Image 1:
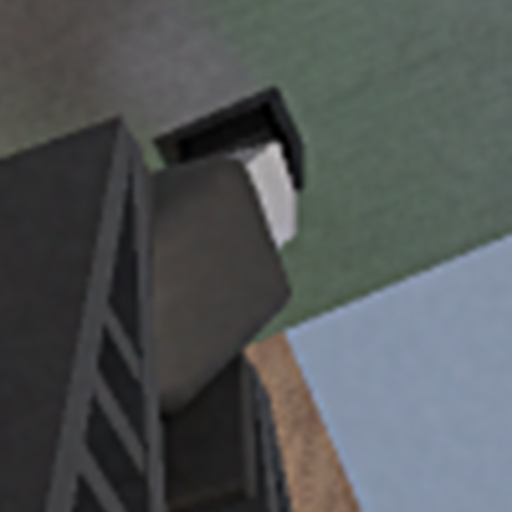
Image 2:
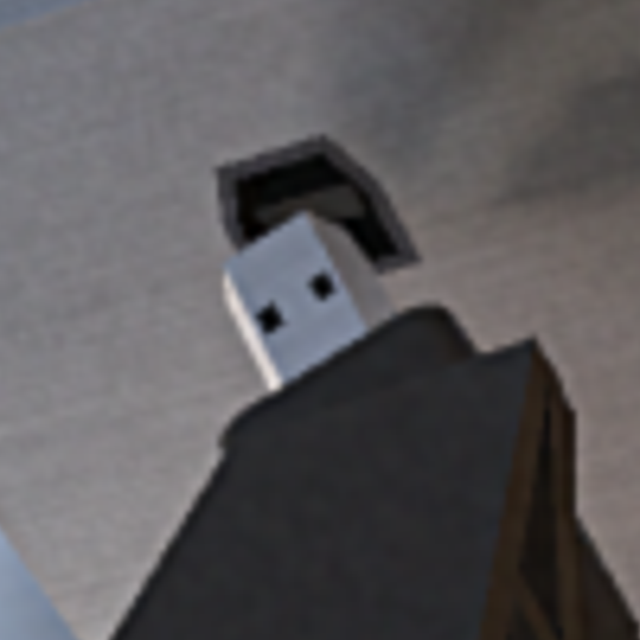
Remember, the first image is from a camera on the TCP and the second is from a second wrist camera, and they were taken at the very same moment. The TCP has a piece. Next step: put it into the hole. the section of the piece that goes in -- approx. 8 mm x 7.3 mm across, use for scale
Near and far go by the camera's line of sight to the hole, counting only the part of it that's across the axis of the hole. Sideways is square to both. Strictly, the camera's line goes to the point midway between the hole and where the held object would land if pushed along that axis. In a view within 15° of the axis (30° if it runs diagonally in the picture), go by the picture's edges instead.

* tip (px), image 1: (248, 196)
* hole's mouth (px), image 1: (237, 161)
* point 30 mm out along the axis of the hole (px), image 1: (302, 386)
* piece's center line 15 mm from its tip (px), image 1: (167, 262)
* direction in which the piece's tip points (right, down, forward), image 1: [0.37, -0.38, 0.85]
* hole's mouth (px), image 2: (308, 219)
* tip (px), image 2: (289, 269)
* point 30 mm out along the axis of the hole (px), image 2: (189, 539)
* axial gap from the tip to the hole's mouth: 5.3 mm
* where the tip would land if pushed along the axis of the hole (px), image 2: (307, 218)
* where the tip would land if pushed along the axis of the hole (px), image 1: (238, 161)

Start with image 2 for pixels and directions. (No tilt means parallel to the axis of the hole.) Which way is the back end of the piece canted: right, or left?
It's canted right.

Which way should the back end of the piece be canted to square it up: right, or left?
It should be canted left.

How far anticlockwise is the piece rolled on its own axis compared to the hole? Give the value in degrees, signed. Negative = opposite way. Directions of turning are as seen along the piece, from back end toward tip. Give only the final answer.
0

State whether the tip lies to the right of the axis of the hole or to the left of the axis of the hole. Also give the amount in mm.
0.0 mm

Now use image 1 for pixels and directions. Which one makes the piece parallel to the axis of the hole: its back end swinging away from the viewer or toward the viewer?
away

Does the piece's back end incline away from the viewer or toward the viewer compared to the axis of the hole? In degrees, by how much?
toward, 21°
